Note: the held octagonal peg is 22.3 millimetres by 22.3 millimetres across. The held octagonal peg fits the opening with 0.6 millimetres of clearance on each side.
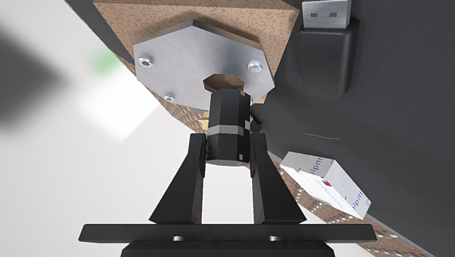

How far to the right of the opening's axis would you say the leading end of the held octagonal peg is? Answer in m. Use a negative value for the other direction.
0.0046
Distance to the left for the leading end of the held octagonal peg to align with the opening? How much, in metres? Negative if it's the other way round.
0.0046
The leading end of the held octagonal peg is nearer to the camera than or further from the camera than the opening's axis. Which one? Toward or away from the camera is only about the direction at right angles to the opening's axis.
further
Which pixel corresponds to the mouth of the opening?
[223, 85]
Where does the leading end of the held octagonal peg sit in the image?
[230, 98]
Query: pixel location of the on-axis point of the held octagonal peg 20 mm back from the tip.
[228, 130]
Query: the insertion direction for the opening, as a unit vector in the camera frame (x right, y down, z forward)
[0.06, -0.95, 0.31]
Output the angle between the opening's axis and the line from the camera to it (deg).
59°
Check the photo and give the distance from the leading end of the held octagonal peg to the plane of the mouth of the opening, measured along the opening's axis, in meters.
0.0066 m
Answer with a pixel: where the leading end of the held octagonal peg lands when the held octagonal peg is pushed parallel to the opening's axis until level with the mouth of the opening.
[231, 88]
